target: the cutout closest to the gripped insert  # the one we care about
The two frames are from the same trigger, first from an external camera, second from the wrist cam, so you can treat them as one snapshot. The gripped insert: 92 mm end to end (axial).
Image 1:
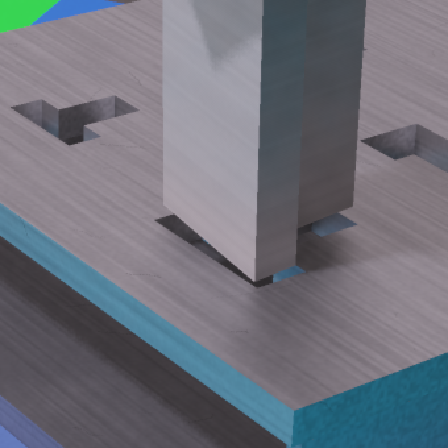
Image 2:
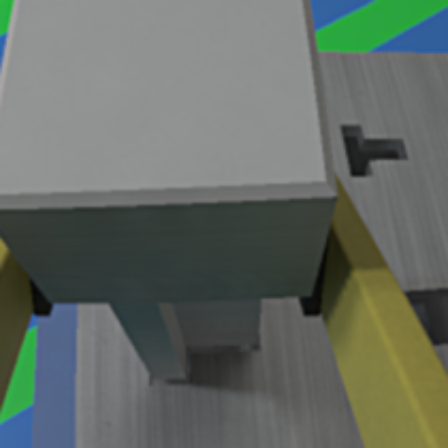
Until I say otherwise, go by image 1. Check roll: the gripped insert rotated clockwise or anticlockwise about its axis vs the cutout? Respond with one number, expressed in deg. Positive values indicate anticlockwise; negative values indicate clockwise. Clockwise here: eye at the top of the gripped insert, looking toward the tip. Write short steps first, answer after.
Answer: Across its tip, its midline runs from (207,242) to (335,192)
Matched to the cutout, that would run from (209,243) to (333,191)
So it's rolled about 2° clockwise
Final answer: -2
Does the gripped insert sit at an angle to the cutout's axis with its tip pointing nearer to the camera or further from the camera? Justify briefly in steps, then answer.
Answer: Tip at (272,217)
30 mm back along its center line: (279,31)
If it were straight, that would be at (284,17)
The difference has a component of 11.5 px nearer to the camera
At about 2.8 px/mm, that's 11.5 / 2.8 = 4.1 mm
Its top leans asin(4.1 / 30) = 8° that way, so its tip points further from the camera
Final answer: Further
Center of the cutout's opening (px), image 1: (271,231)
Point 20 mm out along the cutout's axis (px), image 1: (278,102)
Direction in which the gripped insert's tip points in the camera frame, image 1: [-0.02, 0.78, 0.62]
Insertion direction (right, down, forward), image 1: [-0.05, 0.86, 0.51]
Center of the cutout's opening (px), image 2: (204,331)
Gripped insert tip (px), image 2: (204,327)
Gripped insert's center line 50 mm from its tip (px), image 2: (187,233)
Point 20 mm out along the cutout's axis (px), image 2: (208,293)
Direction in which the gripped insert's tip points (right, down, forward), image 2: [0.06, 0.51, 0.86]
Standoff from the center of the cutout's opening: 2.3 mm
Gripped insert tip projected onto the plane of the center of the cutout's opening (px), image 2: (204,331)
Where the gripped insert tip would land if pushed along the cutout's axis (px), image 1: (271,231)
